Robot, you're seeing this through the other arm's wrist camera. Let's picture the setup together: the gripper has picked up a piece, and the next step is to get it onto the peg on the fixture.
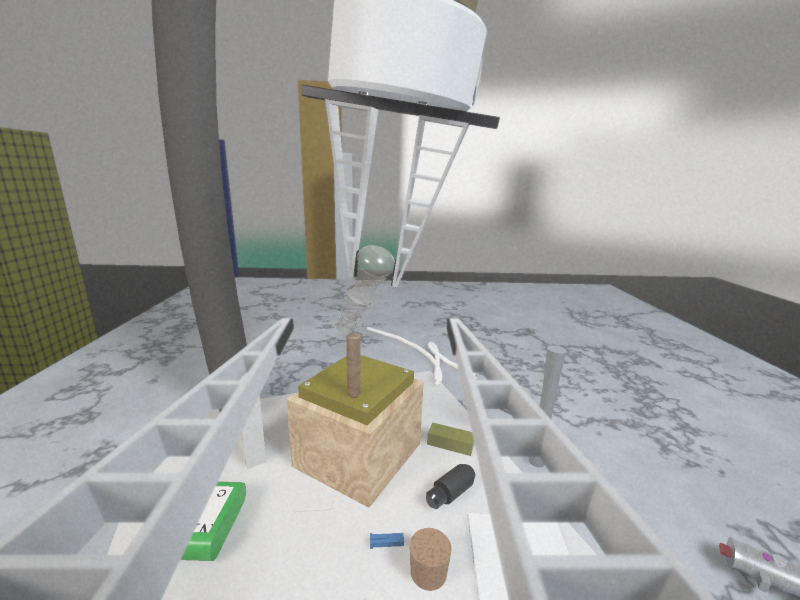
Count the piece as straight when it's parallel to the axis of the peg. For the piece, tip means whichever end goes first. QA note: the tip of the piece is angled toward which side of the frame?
Left
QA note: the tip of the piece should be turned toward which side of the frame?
Right
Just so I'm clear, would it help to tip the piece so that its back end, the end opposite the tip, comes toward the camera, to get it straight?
No
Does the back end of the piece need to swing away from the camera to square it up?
Yes
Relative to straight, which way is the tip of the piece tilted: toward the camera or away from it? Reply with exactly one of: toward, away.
away
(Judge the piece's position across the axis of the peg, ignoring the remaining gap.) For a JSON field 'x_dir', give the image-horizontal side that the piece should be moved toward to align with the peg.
right
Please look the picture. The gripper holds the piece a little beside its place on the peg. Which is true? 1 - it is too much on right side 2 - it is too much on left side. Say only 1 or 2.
2
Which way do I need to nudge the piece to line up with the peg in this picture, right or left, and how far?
Right, 6.1 mm
